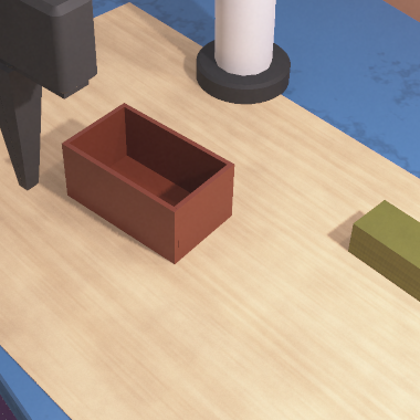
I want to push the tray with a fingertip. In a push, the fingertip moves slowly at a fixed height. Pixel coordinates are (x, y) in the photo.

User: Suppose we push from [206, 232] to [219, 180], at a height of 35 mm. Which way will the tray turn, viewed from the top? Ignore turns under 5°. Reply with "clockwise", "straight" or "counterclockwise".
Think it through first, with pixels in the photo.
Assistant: In the photo, it goes mostly up.
The center of mass is at [148, 185]. Projected to the push's height, it's at [148, 172].
The push's line passes right of the center of mass.
Pushing up, right of the center of mass, turns it counterclockwise.
Answer: counterclockwise
